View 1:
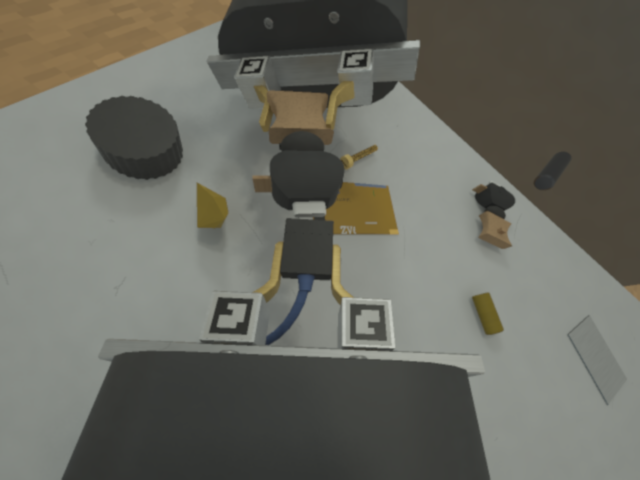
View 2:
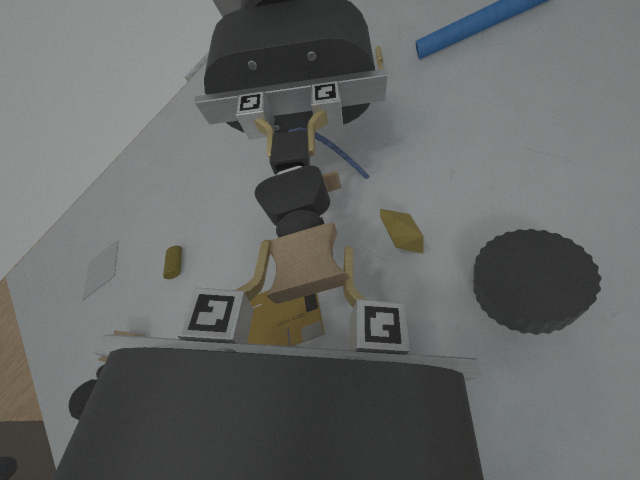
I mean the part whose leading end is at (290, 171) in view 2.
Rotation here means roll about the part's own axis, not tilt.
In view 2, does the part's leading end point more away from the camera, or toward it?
away
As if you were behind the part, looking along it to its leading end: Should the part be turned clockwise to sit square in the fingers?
yes
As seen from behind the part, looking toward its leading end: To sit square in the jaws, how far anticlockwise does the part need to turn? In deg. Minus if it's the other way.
-17
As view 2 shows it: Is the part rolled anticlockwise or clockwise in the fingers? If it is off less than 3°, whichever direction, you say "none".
anticlockwise
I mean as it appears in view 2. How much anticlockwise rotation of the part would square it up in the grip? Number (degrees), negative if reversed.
-17
